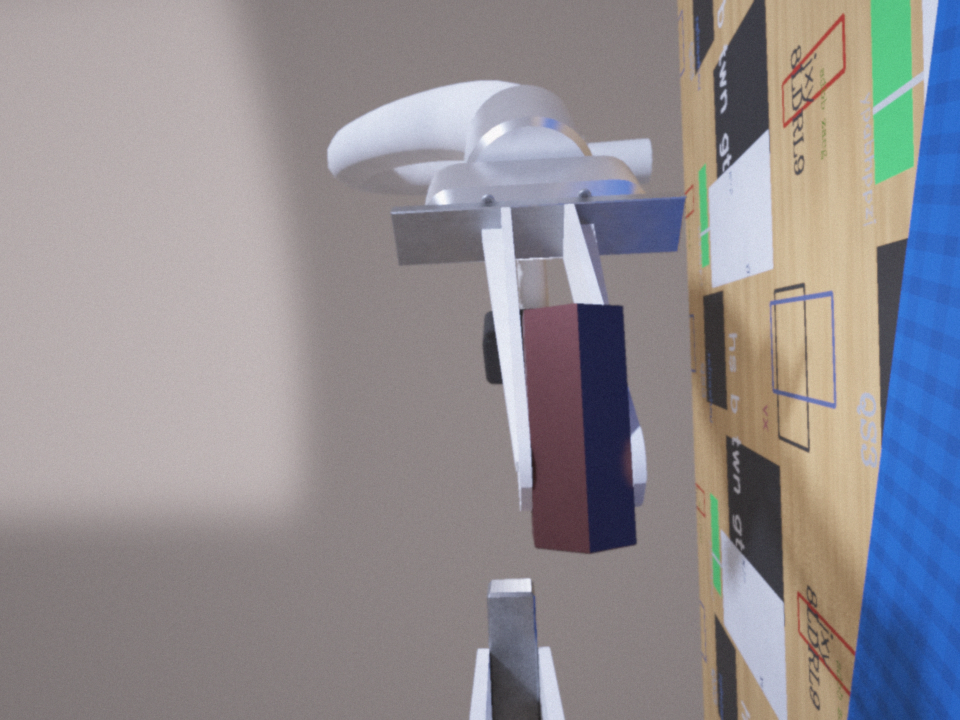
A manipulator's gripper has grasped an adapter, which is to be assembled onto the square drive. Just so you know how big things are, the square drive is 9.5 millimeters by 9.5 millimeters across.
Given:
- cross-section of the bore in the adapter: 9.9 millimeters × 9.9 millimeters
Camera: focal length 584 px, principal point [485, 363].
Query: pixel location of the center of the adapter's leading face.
[582, 540]

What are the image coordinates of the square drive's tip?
[510, 585]

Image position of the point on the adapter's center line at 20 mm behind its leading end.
[576, 436]

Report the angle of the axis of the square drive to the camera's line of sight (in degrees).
73

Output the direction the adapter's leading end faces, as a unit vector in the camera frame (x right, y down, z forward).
[0.04, 1.00, -0.07]

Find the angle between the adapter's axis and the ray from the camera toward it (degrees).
77

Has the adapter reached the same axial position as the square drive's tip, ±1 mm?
No

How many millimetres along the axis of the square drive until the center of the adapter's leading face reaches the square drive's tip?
10 mm

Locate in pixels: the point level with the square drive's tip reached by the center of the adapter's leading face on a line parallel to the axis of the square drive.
[584, 592]

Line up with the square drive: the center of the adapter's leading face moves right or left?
Left

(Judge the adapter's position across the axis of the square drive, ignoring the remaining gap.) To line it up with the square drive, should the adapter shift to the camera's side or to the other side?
the other side

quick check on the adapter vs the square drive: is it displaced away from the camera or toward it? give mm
toward the camera, 5 mm

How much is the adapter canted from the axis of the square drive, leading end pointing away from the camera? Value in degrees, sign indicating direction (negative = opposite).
0

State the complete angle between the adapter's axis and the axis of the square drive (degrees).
0
